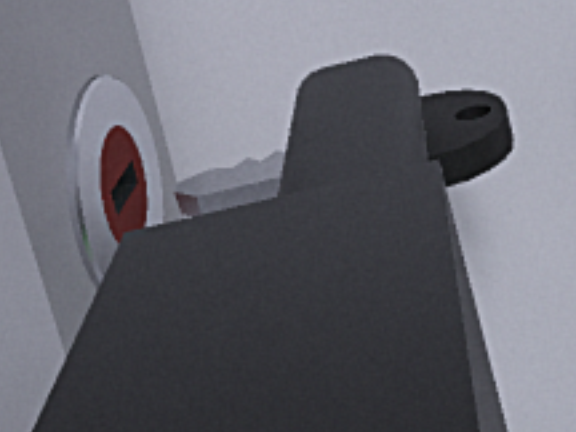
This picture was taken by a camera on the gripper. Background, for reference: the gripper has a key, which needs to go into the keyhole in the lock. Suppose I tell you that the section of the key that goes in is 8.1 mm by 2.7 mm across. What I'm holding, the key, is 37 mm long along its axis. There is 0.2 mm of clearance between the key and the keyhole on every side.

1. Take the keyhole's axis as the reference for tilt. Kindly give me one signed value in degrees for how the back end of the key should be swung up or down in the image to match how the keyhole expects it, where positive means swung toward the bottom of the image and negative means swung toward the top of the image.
+5°
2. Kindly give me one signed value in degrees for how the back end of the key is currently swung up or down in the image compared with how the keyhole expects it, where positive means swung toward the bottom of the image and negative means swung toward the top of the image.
-5°
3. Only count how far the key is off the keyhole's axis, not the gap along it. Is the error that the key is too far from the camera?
No
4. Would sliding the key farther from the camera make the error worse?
No
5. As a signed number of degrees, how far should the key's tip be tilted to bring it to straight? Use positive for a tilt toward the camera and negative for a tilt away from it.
-3°
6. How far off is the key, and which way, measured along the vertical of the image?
2 mm toward the bottom
